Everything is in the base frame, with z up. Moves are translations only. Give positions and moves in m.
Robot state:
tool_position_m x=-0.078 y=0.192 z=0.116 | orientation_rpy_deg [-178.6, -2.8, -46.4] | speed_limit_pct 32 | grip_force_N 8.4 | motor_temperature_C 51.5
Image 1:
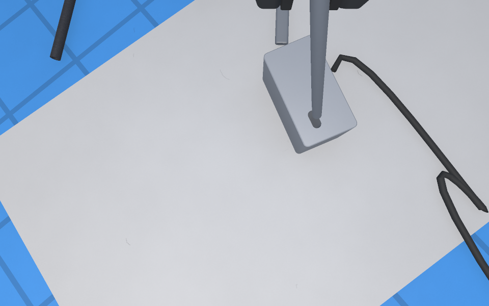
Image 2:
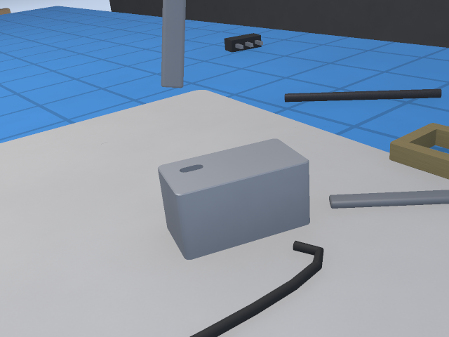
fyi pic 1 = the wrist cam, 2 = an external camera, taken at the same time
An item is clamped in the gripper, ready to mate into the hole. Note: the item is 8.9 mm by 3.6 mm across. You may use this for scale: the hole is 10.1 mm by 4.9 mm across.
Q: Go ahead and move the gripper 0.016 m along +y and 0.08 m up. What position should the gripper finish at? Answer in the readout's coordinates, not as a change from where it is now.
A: x=-0.078 y=0.208 z=0.196
